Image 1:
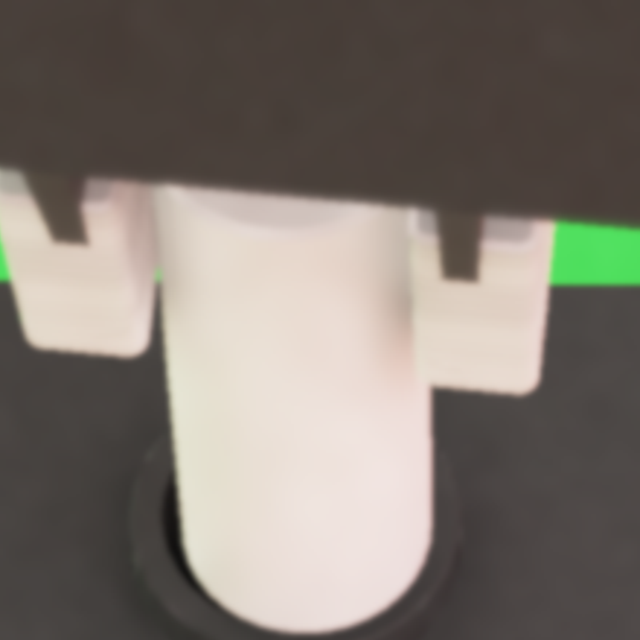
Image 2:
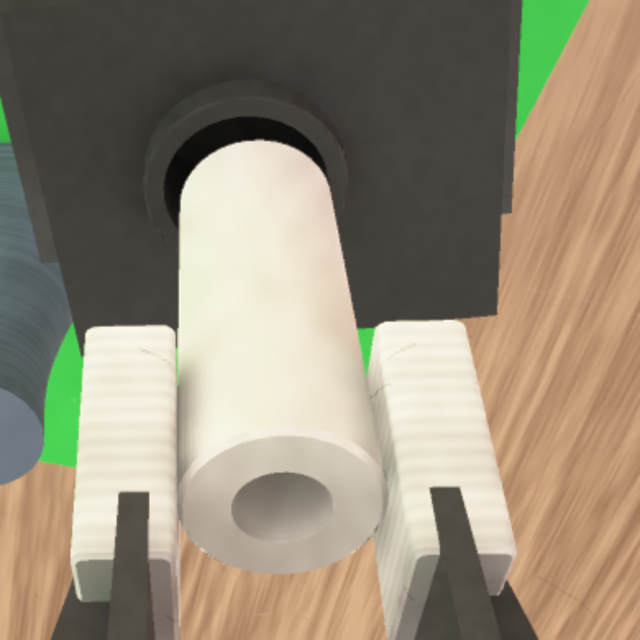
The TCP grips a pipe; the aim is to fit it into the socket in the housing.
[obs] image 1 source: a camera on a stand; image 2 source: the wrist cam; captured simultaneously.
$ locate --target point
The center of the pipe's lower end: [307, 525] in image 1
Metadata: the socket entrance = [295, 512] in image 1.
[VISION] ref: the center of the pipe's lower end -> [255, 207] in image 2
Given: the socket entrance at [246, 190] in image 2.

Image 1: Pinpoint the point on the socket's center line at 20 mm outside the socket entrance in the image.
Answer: [290, 382]
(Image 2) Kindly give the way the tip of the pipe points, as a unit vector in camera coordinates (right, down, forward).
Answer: [0.01, -0.58, 0.81]
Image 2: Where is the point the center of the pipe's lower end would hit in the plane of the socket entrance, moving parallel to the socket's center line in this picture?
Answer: [255, 202]
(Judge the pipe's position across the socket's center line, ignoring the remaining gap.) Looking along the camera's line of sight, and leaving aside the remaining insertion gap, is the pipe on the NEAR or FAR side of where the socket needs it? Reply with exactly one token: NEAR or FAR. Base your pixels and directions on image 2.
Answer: FAR
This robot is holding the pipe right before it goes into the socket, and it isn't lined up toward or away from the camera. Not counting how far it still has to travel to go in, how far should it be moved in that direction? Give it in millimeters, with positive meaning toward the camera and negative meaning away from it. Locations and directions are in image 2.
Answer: +2.1 mm
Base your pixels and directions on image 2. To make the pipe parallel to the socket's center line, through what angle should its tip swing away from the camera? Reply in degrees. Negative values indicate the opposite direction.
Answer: 0
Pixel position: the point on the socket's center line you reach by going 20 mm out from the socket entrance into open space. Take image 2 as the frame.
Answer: [253, 273]
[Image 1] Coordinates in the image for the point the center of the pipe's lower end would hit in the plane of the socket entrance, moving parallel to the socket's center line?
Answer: [307, 533]
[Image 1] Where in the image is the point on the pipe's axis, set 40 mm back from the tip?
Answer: [293, 249]
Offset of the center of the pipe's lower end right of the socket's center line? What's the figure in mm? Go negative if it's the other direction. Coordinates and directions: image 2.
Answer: 1.1
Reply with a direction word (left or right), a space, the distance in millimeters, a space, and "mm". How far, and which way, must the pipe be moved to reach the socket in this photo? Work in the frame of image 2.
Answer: left 1.1 mm
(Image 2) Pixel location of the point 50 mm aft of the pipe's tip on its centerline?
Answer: [278, 464]
